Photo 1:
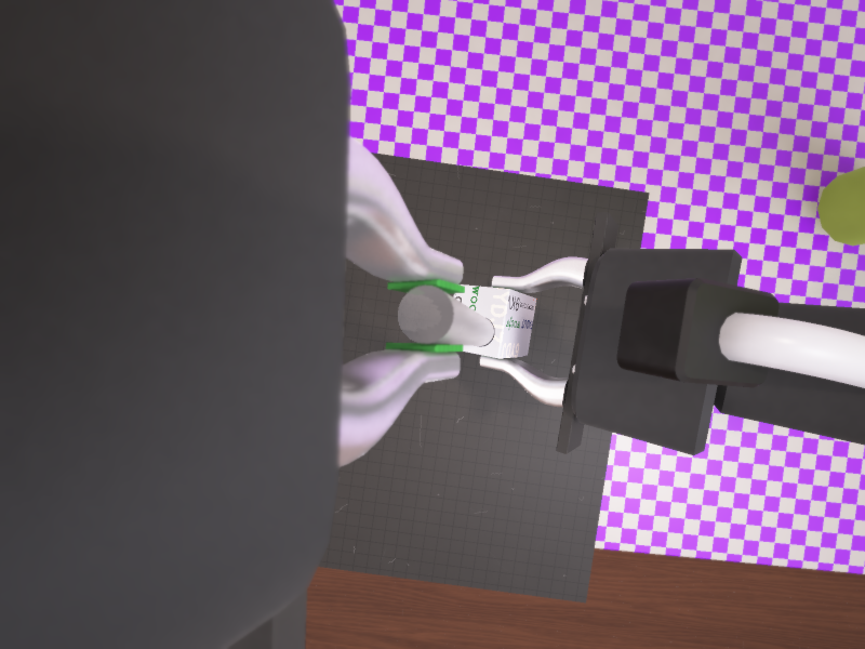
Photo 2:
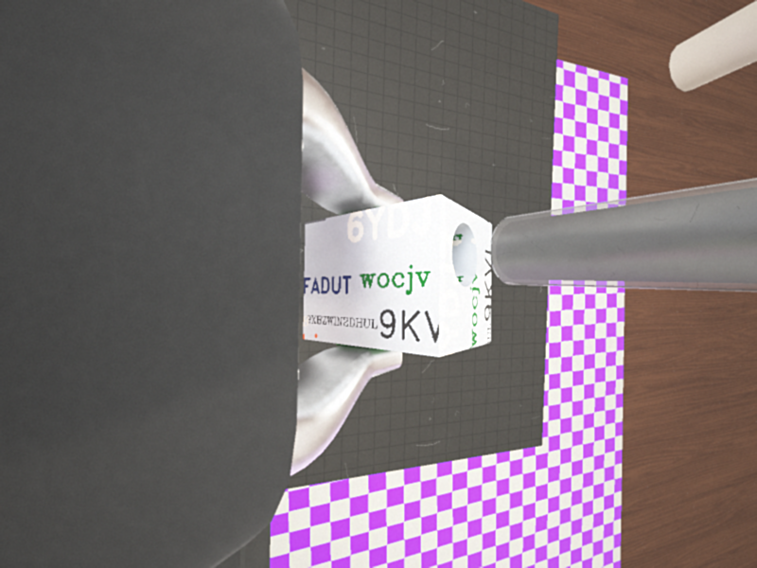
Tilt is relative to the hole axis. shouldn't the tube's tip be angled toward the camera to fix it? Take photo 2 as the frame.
yes
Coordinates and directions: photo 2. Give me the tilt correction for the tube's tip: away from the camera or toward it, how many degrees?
Toward the camera, 16.8°
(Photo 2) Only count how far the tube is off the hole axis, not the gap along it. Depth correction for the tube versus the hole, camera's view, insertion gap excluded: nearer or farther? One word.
farther
